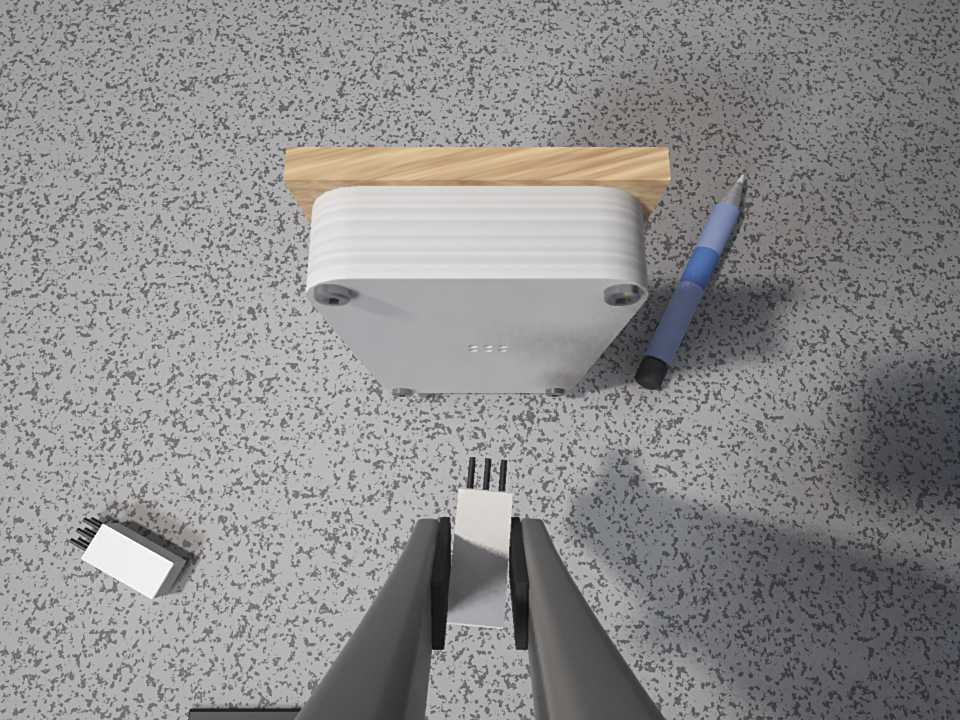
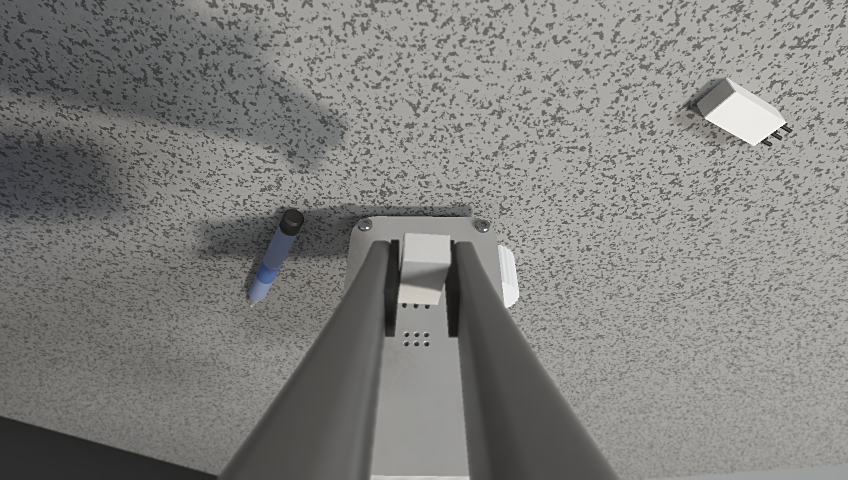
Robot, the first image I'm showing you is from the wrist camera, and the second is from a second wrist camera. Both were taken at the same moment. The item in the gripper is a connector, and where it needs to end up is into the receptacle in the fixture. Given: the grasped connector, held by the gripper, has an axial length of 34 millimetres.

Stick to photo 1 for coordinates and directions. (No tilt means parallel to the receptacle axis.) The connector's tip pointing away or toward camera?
away
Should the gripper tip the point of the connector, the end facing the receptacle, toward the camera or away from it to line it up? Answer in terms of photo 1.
Toward the camera
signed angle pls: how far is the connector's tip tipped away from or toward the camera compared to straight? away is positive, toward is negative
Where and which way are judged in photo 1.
+8°
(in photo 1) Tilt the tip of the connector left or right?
Left
